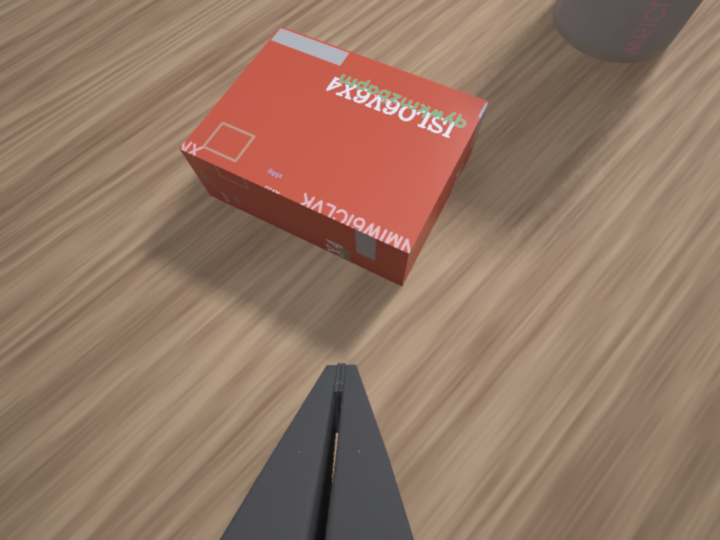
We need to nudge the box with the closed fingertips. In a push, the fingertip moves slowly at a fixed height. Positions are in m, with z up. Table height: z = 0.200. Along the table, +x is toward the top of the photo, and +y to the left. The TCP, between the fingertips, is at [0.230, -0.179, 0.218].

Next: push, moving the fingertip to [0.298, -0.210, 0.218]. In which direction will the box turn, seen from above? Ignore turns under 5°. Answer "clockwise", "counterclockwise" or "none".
counterclockwise

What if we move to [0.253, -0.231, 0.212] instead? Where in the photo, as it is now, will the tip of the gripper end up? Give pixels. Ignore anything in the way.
[478, 321]

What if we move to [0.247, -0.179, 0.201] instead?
[345, 343]

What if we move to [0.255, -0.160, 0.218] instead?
[291, 312]
